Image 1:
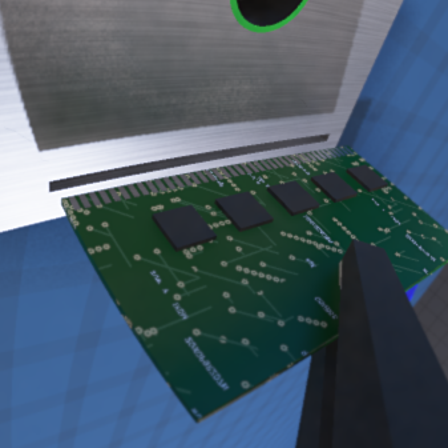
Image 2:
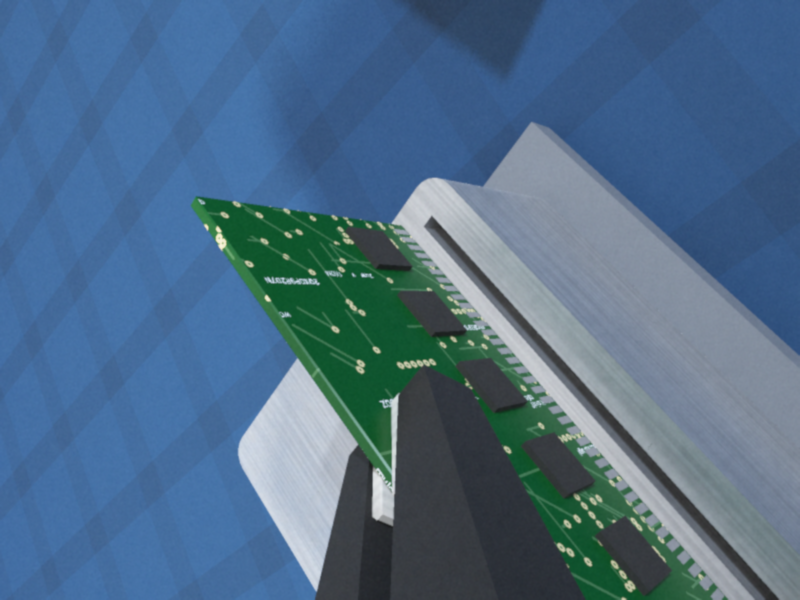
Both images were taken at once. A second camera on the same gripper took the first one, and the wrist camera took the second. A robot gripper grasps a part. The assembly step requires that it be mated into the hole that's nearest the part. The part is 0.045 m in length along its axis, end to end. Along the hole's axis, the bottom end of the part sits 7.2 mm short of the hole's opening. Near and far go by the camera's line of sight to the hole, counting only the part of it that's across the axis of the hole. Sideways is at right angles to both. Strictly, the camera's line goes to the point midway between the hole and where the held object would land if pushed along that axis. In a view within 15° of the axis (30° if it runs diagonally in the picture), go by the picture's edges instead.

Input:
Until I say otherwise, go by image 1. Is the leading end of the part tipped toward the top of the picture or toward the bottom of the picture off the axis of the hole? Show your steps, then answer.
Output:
Leading end at (236, 166)
30 mm back along its center line: (325, 257)
If it were straight, that would be at (328, 252)
The difference has a component of 5.9 px toward the bottom of the picture
At about 5.14 px/mm, that's 5.9 / 5.14 = 1.1 mm
Its back end leans asin(1.1 / 30) = 2° that way, so its leading end points toward the top of the picture
=> Up
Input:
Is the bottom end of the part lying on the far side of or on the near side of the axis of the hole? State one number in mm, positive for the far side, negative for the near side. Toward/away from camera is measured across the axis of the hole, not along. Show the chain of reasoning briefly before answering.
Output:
Image 1: leading end at (236, 166), hole at (218, 154)
Image 2: leading end at (554, 406), hole at (579, 390)
Let g be the gap along the axis, d the offset away from image 1's camera, and s the offset downward in image 1
s ≈ -1.0 mm
In image 1 it looks 4.7 mm out along the axis: 0.78 g + 0.62 d = 4.7
In image 2 it looks 1.3 mm across the axis (down is positive): -0.98 d + 0.18 s = 1.3
Solving: g = 7.2 mm, d = -1.5 mm
=> -1.5
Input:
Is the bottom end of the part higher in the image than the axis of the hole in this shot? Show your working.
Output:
Leading end at (236, 166), hole at (218, 154)
Gap along the axis ≈ 7.2 mm
Pushed straight in, it lands at (218, 148)
Its miss has a component of 4.3 px toward the top of the picture
Scale that way ≈ 4.28 px/mm
Offset = 4.3 / 4.28 = 1.0 mm
=> Yes
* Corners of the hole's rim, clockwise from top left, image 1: (52, 180), (328, 133), (325, 141), (52, 192)
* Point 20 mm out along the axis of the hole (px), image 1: (271, 206)
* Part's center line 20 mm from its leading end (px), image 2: (487, 422)
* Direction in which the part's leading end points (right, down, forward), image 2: [0.60, 0.01, 0.80]
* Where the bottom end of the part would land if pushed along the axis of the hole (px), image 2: (575, 400)
